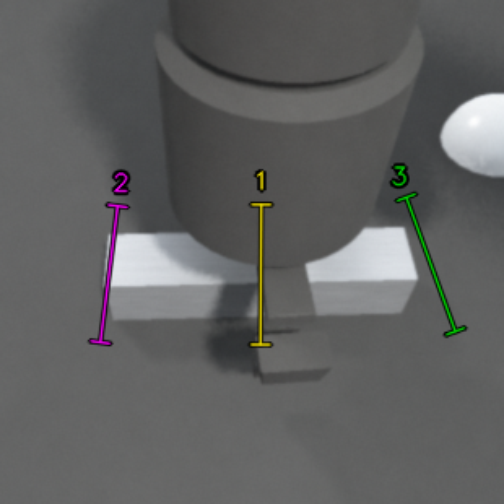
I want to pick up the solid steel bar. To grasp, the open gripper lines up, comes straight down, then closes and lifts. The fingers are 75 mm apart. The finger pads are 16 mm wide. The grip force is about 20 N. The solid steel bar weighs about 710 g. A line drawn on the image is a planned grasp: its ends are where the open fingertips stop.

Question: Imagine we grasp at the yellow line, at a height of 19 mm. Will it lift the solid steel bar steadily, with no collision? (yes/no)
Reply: yes
